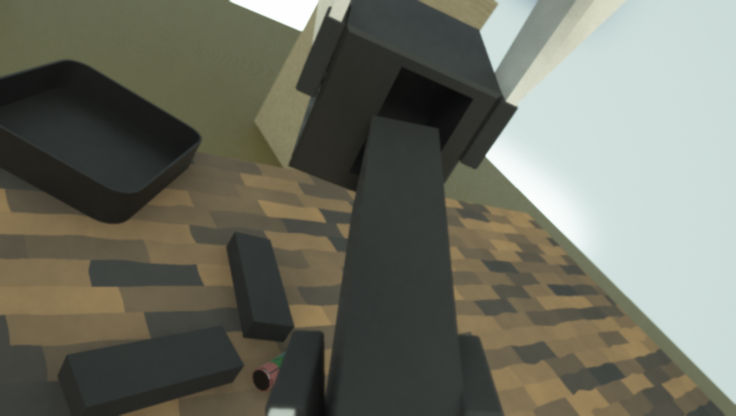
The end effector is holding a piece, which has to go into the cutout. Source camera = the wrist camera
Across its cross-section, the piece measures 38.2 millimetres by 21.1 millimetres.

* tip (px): [392, 172]
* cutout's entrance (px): [407, 137]
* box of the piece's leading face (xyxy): [351, 115, 438, 222]
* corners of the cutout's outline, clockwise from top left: [401, 66], [473, 98], [413, 197], [348, 172]
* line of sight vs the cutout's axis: 29°
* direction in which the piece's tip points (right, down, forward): [0.06, -0.59, 0.80]
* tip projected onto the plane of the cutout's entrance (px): [392, 164]
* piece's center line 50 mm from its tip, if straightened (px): [389, 277]
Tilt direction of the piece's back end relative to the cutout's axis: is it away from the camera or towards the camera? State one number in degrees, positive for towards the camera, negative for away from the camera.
0
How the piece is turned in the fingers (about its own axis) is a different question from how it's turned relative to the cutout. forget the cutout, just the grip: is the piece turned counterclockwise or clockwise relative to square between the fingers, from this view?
clockwise
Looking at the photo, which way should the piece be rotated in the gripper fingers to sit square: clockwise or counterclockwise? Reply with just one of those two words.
counterclockwise
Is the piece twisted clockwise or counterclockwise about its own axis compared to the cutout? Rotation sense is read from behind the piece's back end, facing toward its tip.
counterclockwise
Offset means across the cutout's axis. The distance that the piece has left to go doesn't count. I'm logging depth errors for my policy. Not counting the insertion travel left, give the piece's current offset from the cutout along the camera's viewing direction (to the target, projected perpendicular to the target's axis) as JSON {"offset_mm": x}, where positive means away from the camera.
{"offset_mm": 10.6}
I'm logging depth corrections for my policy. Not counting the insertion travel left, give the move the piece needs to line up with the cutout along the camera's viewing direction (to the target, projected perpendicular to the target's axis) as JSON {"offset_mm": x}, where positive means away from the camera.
{"offset_mm": -10.6}
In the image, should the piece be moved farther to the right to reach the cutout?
Yes
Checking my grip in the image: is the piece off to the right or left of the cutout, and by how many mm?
Left, 5.0 mm
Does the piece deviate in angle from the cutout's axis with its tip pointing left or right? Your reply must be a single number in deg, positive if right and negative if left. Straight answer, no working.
1
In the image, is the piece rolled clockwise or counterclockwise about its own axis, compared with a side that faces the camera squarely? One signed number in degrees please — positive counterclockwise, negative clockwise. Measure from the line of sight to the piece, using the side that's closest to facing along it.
-10
